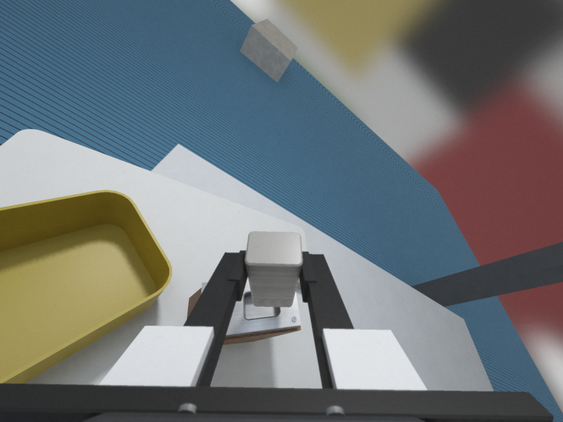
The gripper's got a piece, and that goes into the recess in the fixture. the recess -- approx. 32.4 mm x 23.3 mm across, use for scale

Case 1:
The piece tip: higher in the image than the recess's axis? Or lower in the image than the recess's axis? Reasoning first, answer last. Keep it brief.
Tip at [273, 292], recess at [261, 303]
Gap along the axis ≈ 35.4 mm
Pushed straight in, it lands at [271, 301]
Its miss has a component of 2.1 px up in the image
Scale that way ≈ 1.12 px/mm
Offset = 2.1 / 1.12 = 1.9 mm
Answer: Higher
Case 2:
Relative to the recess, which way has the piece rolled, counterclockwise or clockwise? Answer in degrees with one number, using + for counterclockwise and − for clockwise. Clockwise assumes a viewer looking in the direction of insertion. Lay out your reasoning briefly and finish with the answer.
Across its tip, its midline runs from [255, 292] to [291, 293]
Matched to the recess, that would run from [254, 294] to [291, 290]
So it's rolled about 8° clockwise
Answer: -8
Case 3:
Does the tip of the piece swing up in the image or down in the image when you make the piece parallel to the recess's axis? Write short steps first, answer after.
Tip at [273, 292]
50 mm back along its center line: [273, 264]
If it were straight, that would be at [276, 273]
The difference has a component of 9.7 px up in the image
At about 1.55 px/mm, that's 9.7 / 1.55 = 6.3 mm
Its back end leans asin(6.3 / 50) = 7° that way, so its tip points down in the image
Answer: Up
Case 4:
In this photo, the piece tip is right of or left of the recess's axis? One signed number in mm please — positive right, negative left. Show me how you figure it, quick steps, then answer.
Tip at [273, 292], recess at [261, 303]
Gap along the axis ≈ 35.4 mm
Pushed straight in, it lands at [271, 301]
Its miss has a component of 10.2 px right
Scale that way ≈ 1.05 px/mm
Offset = 10.2 / 1.05 = 9.7 mm
Answer: 9.7
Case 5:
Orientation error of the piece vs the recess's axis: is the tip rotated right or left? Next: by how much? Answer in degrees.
2 degrees right
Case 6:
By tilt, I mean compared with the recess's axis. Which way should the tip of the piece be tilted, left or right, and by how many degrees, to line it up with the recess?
Left, 2 degrees
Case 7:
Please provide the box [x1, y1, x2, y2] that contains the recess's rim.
[243, 289, 280, 319]
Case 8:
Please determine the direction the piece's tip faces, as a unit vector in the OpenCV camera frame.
[-0.04, 0.66, 0.75]
